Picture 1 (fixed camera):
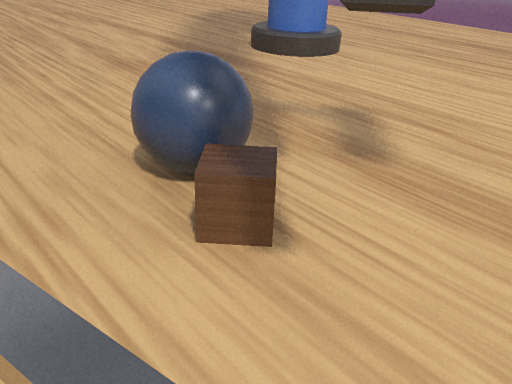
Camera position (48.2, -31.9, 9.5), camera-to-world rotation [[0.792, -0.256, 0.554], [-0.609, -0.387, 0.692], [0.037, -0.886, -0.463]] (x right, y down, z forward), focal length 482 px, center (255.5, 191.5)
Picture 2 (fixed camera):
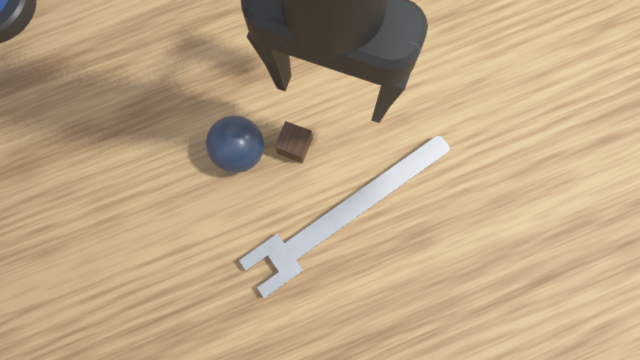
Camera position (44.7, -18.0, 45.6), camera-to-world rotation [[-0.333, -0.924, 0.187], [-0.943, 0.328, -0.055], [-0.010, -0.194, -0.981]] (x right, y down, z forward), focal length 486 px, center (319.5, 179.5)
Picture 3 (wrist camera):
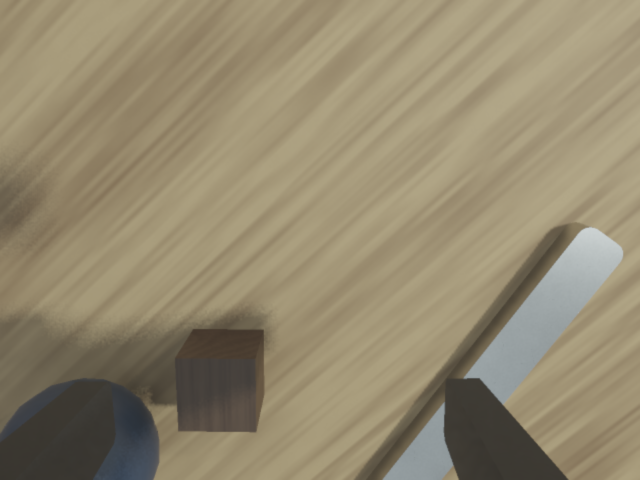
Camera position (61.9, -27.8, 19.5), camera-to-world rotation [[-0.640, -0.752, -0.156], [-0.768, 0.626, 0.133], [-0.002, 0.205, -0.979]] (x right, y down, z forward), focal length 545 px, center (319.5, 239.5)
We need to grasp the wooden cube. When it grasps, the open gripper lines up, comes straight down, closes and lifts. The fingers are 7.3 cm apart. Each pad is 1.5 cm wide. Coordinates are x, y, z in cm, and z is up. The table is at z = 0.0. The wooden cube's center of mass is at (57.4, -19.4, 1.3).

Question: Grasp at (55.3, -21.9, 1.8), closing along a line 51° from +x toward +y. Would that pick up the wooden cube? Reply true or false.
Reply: false
